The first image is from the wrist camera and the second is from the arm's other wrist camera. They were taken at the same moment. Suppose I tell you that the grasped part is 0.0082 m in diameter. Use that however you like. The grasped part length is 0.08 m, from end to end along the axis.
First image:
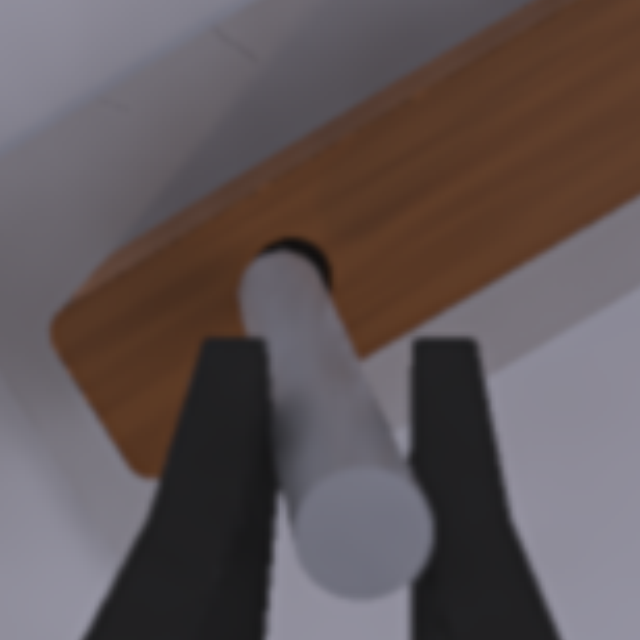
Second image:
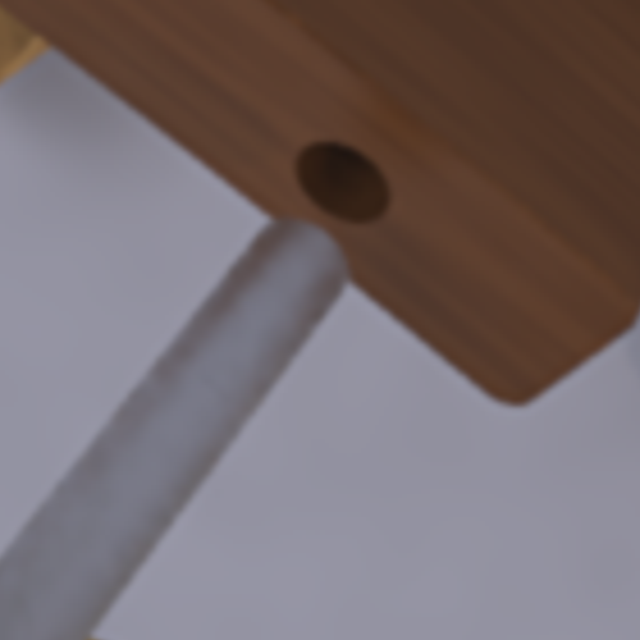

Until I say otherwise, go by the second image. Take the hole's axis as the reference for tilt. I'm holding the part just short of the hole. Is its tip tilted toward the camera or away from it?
Away from the camera.
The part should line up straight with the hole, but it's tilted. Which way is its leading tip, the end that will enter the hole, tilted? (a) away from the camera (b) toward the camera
a
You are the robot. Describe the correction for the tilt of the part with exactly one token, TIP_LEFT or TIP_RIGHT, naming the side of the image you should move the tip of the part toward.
TIP_LEFT
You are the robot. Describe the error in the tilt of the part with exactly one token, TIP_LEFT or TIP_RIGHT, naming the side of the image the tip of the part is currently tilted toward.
TIP_RIGHT
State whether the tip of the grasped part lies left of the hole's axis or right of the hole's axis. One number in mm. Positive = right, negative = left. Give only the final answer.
+1
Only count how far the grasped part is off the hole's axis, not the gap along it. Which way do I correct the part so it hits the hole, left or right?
left
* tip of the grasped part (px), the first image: [281, 293]
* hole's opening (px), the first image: [291, 278]
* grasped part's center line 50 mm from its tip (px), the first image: [321, 413]
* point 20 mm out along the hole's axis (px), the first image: [287, 307]
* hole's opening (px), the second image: [342, 183]
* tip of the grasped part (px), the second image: [301, 261]
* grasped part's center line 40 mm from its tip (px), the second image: [47, 593]
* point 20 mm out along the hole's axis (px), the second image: [234, 342]
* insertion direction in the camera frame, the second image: [0.49, -0.73, 0.47]
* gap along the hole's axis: 9 mm
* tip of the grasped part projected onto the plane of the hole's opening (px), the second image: [349, 190]
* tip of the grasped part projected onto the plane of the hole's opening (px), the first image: [283, 280]
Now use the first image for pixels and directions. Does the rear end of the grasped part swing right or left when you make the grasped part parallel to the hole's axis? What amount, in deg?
left, 5°
